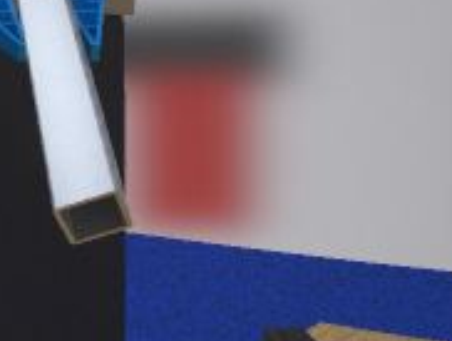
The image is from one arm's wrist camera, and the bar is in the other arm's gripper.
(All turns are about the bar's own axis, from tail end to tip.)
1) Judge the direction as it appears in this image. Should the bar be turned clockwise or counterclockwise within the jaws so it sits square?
Clockwise
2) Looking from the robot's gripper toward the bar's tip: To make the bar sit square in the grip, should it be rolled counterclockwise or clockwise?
Counterclockwise
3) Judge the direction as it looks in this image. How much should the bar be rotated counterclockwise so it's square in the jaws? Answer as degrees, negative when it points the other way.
-25
